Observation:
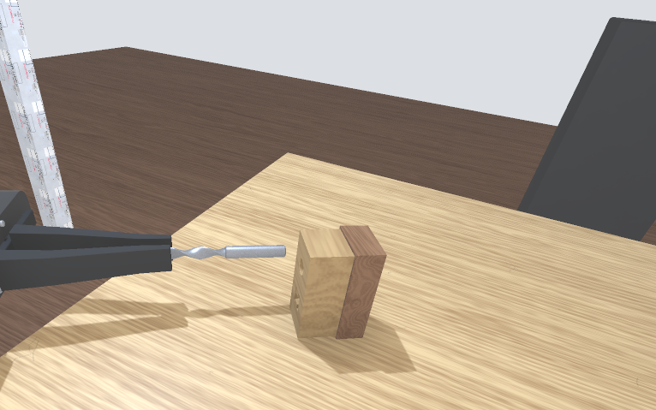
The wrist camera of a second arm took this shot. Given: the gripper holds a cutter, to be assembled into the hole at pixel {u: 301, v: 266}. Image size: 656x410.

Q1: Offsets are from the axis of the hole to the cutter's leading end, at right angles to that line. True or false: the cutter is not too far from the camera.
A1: False
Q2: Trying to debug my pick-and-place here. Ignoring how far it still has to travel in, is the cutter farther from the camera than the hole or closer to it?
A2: Farther
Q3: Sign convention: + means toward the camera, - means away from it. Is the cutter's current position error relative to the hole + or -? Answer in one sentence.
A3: The error is -.
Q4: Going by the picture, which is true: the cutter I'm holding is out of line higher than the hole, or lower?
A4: higher
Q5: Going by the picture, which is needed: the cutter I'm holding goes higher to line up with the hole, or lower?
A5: lower
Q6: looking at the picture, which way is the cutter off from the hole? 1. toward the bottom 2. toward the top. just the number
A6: 2
